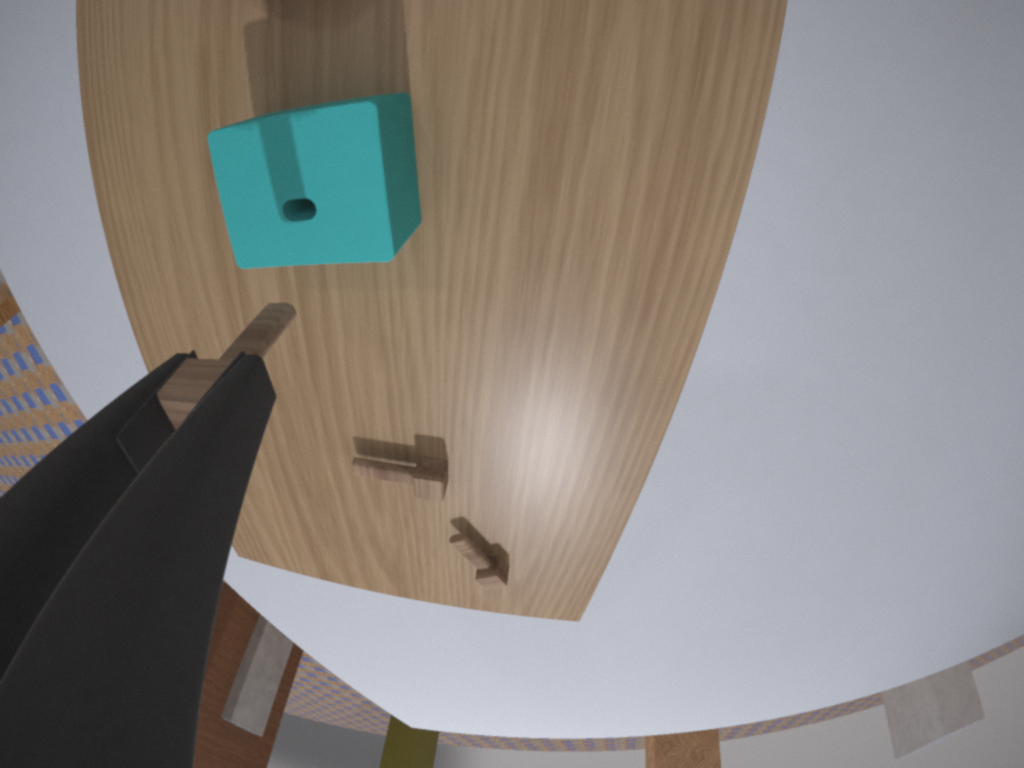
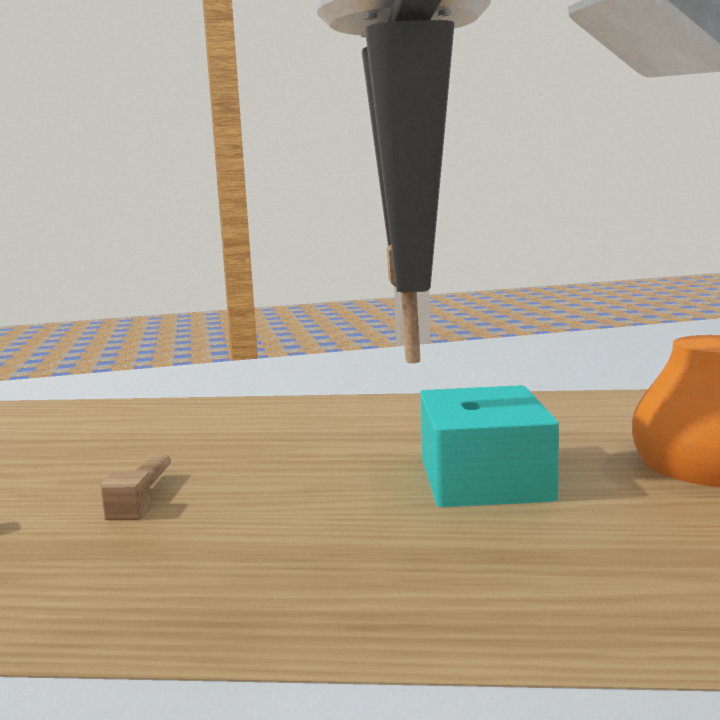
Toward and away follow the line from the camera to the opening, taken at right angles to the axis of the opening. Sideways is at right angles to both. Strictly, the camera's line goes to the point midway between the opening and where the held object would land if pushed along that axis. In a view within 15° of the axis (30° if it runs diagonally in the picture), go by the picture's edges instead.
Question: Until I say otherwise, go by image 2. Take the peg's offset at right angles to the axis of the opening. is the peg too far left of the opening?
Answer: yes

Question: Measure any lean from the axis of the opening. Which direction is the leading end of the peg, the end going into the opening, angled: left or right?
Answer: right
